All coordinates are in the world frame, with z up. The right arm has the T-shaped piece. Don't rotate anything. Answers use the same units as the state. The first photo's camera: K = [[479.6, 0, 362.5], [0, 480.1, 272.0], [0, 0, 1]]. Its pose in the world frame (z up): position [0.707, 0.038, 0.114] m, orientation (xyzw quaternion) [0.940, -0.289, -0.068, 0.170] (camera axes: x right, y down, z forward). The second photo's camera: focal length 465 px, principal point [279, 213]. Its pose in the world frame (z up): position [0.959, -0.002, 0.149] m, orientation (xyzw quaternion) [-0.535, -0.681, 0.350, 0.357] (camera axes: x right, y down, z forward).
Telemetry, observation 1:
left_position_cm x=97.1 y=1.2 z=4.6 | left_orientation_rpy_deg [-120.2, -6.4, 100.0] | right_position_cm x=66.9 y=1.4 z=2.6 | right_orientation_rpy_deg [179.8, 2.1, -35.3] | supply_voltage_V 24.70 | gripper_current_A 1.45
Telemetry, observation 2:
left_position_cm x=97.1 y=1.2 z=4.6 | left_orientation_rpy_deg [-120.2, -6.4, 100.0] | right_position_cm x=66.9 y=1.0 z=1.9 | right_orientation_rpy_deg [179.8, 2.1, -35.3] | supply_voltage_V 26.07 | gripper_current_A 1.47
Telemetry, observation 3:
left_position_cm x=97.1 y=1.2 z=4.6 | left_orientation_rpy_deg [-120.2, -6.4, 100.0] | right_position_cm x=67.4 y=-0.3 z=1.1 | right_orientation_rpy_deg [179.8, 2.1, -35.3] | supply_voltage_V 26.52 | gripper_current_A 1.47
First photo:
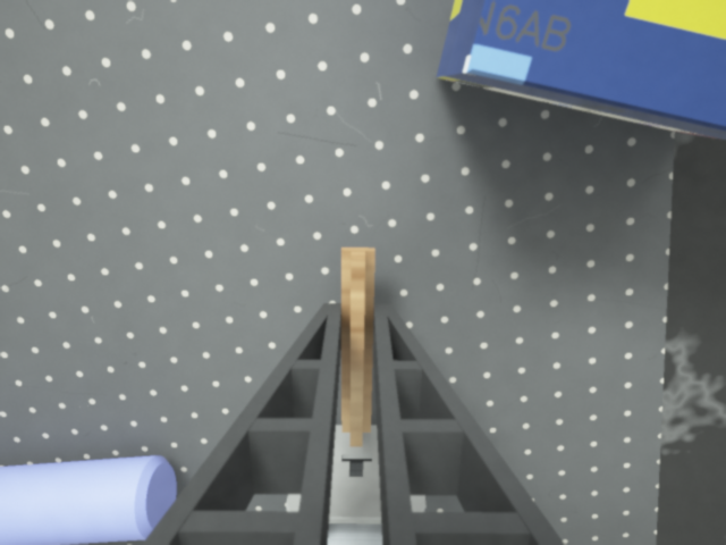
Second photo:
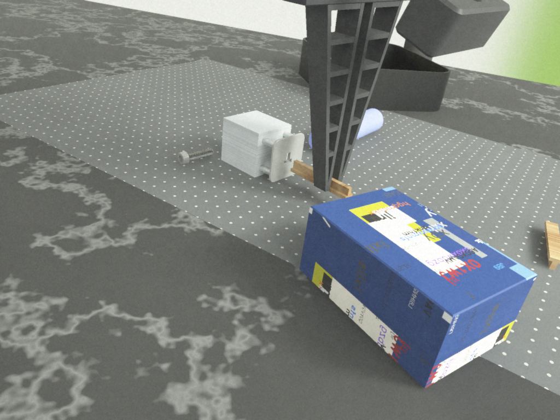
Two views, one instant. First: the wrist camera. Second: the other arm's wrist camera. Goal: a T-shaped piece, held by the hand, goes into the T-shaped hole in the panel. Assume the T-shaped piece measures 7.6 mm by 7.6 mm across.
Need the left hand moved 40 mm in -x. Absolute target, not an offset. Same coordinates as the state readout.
x=93.1 y=1.2 z=4.6
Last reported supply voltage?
26.52 V
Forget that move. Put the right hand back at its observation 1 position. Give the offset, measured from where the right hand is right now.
x=-0.5 y=1.7 z=1.5
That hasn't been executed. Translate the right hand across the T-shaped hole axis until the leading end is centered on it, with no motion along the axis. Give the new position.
x=67.4 y=-0.3 z=1.4
